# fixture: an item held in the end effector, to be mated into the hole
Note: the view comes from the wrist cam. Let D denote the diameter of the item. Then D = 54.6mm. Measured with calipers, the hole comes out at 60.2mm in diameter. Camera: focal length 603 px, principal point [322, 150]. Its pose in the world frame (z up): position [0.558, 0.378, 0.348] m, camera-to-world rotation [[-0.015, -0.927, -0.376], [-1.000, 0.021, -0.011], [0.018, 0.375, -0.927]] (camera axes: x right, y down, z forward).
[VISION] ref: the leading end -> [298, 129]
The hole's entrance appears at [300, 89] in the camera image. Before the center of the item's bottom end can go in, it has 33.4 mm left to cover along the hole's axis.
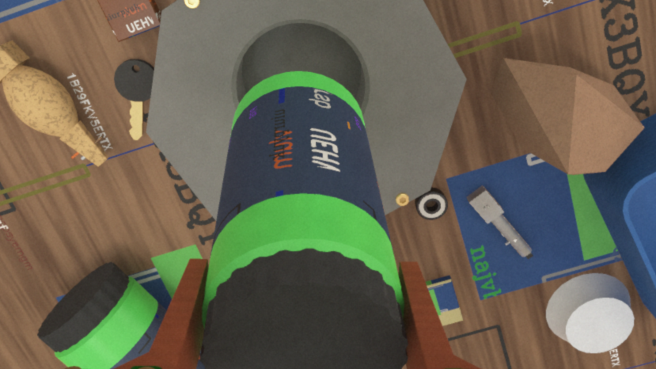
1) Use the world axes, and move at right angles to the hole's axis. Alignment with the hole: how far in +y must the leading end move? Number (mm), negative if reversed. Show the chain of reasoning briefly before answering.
Move right ≈ -0.1 mm, along [-0.08, -1.00, 0.00]
Move away from the camera ≈ -7.8 mm, along [-1.00, 0.08, 0.00]
y: -0.1 × -1.0 + -7.8 × 0.08 = -0.5 mm
So: -0.5

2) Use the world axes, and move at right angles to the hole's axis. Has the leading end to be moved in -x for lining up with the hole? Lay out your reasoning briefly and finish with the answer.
Move right ≈ -0.1 mm, along [-0.08, -1.00, 0.00]
Move away from the camera ≈ -7.8 mm, along [-1.00, 0.08, 0.00]
x: -0.1 × -0.08 + -7.8 × -1.0 = 7.8 mm
So: No

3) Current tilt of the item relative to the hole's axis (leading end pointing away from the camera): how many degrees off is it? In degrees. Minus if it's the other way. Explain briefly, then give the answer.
If it were straight, the item would be seen about 20° from end-on
It's seen about 29° from end-on
Its tail end leans 29 - 20 = 9° away from the camera, so its leading end points towards the camera
So: -9

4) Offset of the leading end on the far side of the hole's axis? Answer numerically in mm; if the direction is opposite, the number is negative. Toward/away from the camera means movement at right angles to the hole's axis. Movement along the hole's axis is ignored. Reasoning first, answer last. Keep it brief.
Leading end at [298, 129], hole at [300, 89]
Gap along the axis ≈ 33.4 mm
Pushed straight in, it lands at [300, 105]
Its miss has a component of 16.2 px away from the camera
Scale that way ≈ 2.06 px/mm
Offset = 16.2 / 2.06 = 7.9 mm
So: 7.9

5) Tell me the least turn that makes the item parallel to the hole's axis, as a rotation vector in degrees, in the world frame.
[-2, 9, 0]

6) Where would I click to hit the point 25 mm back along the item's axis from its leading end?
[299, 161]

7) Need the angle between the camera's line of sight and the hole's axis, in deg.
16

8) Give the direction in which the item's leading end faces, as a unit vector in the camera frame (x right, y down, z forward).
[-0.05, -0.52, 0.85]

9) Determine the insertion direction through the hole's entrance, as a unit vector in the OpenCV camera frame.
[-0.02, -0.38, 0.93]

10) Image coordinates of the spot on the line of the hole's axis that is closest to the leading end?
[299, 111]
